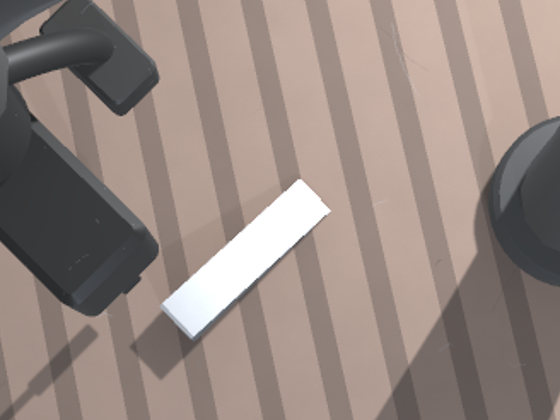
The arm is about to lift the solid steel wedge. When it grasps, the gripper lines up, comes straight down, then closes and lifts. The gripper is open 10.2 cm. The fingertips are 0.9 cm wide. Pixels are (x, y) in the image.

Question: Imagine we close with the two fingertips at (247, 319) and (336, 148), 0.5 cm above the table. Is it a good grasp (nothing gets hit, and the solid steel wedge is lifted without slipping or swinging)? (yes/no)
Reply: no
